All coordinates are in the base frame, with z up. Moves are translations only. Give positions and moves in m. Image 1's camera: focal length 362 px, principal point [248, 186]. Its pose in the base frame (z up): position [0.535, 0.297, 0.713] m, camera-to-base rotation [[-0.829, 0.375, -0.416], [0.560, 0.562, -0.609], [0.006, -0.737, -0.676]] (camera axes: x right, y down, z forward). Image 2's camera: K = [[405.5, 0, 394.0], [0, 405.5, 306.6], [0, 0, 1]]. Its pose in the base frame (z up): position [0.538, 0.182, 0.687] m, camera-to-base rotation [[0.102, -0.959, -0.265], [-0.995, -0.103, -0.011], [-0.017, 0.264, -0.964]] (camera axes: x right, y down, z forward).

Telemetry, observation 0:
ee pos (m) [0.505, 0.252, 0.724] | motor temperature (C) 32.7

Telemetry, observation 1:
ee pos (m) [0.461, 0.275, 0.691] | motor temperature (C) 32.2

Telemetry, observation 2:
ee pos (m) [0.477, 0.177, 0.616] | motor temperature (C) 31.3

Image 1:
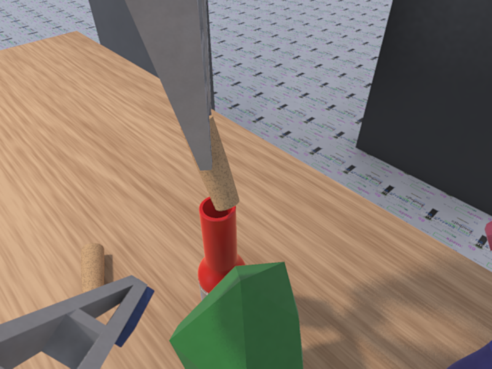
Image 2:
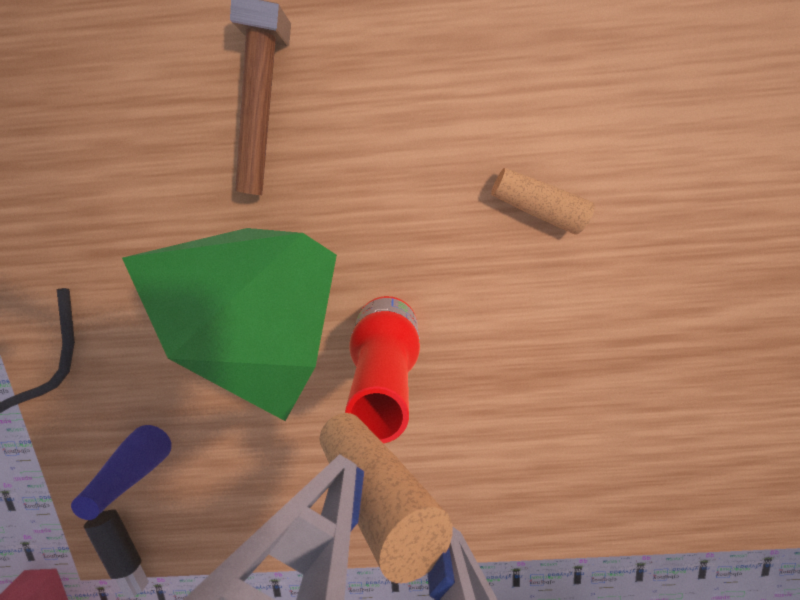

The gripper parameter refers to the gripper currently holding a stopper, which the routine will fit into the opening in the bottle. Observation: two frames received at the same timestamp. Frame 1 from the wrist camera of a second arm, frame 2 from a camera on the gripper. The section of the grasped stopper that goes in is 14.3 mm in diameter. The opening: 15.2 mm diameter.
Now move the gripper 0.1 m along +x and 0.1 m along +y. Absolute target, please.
[0.577, 0.277, 0.616]
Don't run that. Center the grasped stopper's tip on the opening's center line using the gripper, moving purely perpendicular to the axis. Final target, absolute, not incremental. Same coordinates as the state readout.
[0.478, 0.168, 0.616]
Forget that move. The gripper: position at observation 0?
[0.505, 0.252, 0.724]
